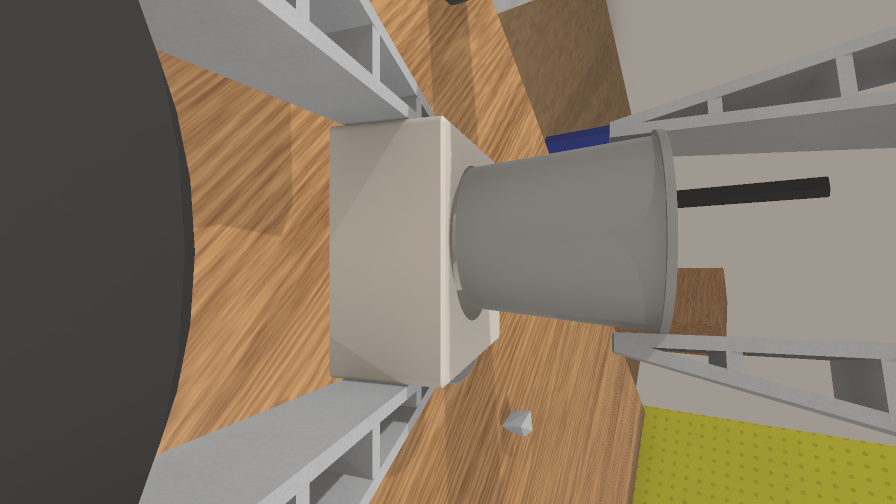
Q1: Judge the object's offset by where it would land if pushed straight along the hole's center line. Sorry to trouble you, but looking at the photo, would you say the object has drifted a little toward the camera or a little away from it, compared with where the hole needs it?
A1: toward

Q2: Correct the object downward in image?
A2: Yes

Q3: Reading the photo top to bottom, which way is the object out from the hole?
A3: Toward the top

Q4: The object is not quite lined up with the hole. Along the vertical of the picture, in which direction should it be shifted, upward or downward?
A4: Downward
